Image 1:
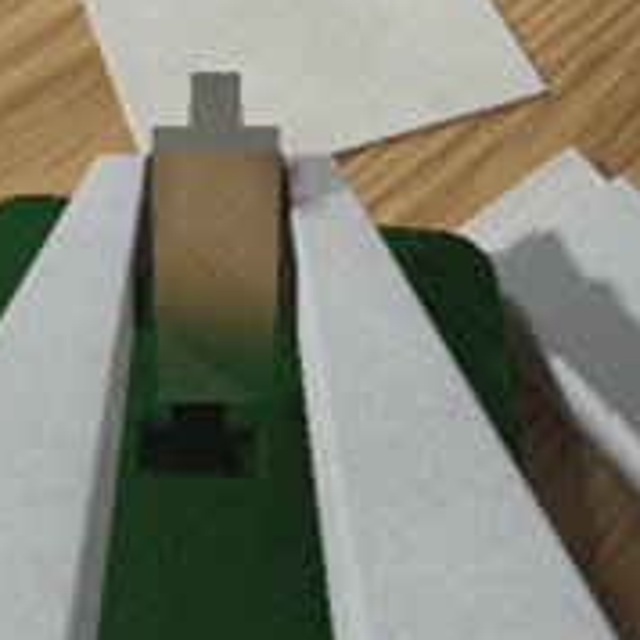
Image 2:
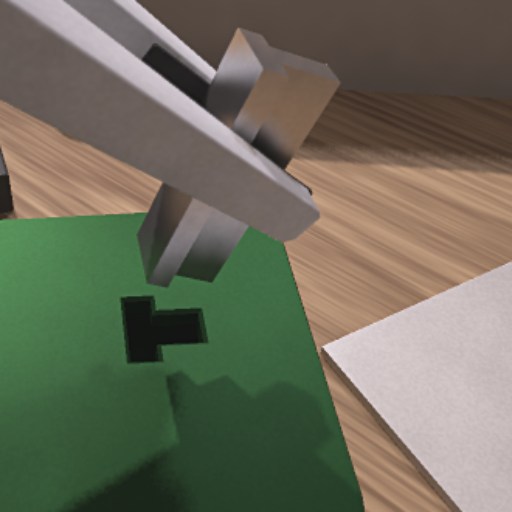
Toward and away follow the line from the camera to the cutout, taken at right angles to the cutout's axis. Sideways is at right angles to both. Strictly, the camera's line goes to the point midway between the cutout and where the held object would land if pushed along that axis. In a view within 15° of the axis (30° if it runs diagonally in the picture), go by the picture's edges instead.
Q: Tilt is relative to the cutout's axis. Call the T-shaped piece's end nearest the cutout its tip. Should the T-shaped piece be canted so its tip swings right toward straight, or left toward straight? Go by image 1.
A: Left
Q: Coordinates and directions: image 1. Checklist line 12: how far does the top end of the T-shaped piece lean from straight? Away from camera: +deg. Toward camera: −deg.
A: 15.9°
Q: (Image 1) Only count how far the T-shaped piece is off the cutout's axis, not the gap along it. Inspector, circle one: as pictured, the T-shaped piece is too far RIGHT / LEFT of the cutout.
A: Left
